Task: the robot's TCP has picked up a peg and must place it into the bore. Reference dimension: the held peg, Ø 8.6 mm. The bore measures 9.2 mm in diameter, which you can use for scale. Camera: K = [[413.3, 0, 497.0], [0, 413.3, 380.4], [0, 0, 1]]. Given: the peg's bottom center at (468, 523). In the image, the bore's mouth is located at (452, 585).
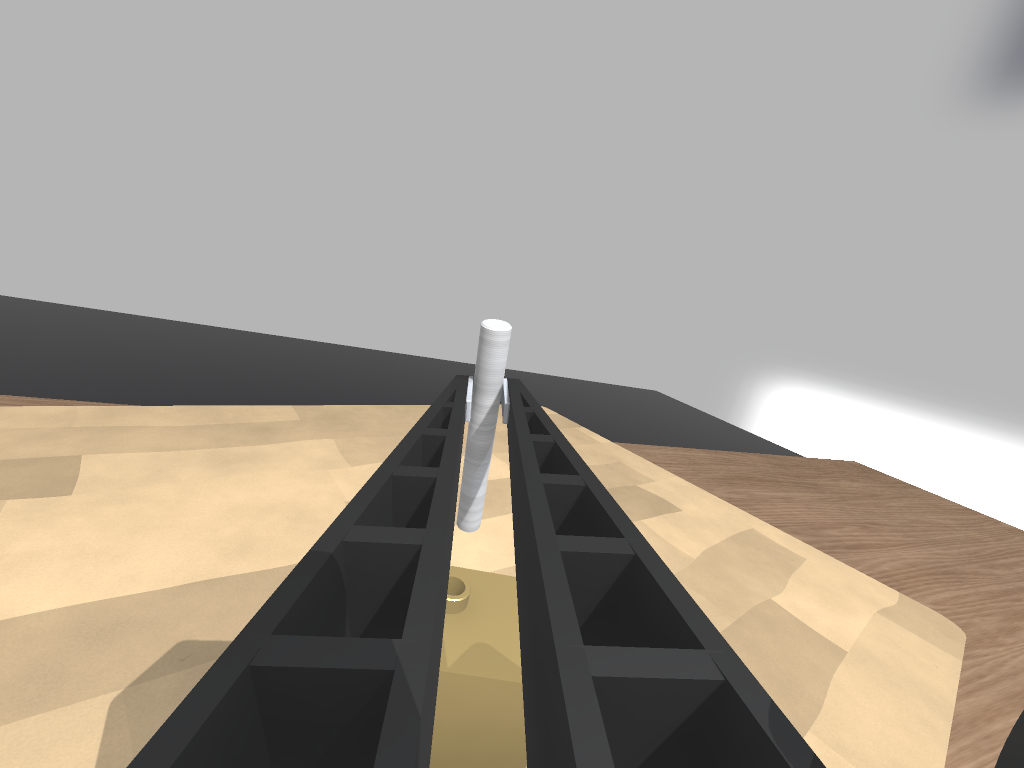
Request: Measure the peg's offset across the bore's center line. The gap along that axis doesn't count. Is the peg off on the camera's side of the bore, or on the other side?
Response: the other side
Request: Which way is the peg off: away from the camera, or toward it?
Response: away
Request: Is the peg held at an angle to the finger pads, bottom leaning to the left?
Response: Yes
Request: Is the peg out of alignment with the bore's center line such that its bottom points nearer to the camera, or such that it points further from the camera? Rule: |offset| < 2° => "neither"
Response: Further
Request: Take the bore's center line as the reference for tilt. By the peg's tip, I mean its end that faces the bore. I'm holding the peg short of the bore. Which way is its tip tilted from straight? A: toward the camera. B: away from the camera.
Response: B
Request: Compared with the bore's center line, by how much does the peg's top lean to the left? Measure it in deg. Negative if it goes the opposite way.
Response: 3.8
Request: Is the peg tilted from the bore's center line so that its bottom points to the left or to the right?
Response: Right
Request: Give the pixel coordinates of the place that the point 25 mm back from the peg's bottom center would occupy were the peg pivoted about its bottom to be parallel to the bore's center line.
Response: (483, 460)
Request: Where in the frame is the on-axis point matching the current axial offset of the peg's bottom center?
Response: (463, 537)
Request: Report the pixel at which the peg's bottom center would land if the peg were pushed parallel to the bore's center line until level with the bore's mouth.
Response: (457, 570)
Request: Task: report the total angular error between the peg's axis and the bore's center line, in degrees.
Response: 14.8
